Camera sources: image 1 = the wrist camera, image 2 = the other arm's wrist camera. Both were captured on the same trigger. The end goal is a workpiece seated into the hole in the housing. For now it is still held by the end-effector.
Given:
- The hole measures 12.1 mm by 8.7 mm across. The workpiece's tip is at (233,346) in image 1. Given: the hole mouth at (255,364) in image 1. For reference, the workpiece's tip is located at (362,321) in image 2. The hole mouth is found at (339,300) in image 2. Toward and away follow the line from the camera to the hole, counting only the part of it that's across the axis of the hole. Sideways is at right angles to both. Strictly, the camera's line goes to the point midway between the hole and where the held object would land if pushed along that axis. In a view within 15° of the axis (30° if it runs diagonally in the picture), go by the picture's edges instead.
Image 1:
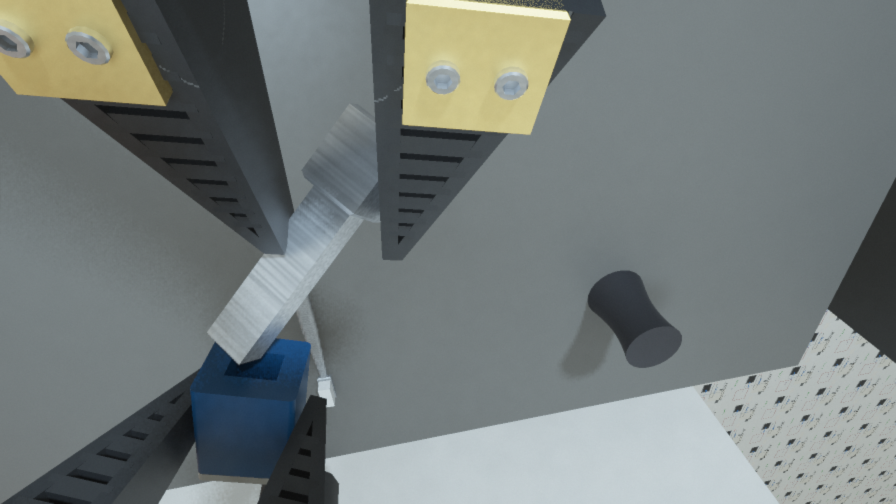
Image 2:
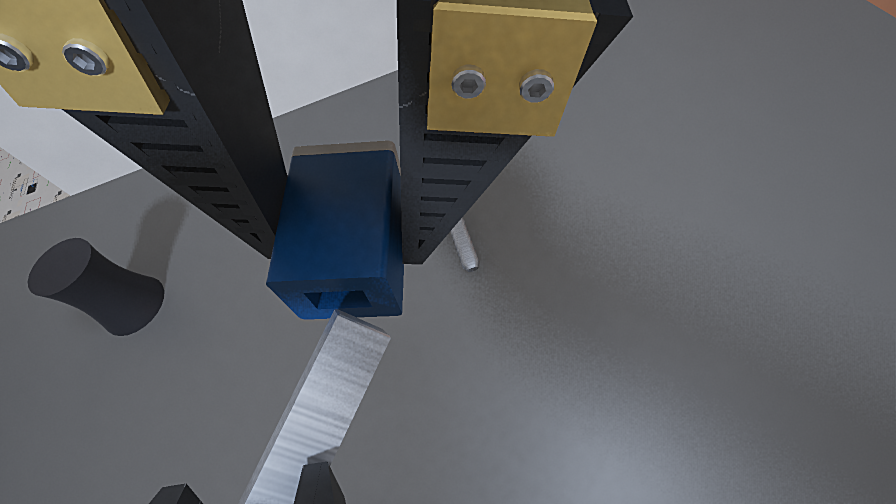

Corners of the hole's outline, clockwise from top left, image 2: (303,293), (362,290), (372,307), (317,309)

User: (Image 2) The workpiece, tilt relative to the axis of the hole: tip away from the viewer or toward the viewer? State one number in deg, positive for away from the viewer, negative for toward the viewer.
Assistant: -26
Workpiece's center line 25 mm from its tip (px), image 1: (293,265)
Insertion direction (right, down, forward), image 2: [-0.01, -0.87, 0.49]
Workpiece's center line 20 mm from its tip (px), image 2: (317,415)
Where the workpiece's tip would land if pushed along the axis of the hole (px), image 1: (233,361)
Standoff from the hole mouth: 5 mm

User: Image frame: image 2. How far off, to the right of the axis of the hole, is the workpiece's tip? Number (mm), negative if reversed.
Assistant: 5

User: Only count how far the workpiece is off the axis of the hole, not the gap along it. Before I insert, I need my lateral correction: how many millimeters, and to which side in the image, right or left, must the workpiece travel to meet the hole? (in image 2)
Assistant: 5 mm, left

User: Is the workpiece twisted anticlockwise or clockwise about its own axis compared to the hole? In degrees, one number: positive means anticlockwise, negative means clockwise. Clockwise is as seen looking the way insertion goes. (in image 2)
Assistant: -30

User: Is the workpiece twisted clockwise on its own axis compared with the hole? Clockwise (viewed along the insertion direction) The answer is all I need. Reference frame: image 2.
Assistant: Yes
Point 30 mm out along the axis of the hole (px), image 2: (321,459)

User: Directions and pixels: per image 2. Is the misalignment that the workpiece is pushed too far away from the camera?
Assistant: No

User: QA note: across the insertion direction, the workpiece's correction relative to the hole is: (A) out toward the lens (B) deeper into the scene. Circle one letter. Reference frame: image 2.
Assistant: B
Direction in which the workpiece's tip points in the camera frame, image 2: [0.42, -0.90, 0.12]
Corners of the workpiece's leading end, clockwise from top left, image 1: (205,333), (229,329), (259,359), (238,365)
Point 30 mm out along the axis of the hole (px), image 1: (256,264)
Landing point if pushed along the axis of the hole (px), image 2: (364,299)

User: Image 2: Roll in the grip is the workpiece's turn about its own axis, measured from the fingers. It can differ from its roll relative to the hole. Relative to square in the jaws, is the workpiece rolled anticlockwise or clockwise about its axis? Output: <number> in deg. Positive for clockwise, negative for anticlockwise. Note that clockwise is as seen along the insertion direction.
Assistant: 22

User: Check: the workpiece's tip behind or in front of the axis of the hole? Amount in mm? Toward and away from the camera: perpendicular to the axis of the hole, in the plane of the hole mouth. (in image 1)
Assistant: 2 mm behind

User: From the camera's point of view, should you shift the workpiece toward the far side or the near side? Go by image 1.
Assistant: The near side
